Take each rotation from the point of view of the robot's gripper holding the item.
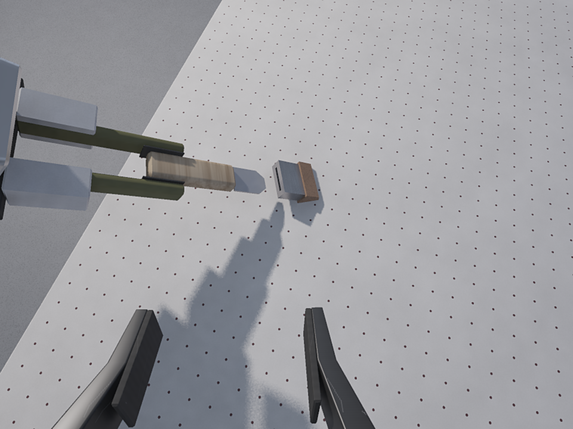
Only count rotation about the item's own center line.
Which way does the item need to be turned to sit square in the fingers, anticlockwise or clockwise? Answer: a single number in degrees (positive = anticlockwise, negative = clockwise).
-7.7

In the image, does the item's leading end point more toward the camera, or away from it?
away
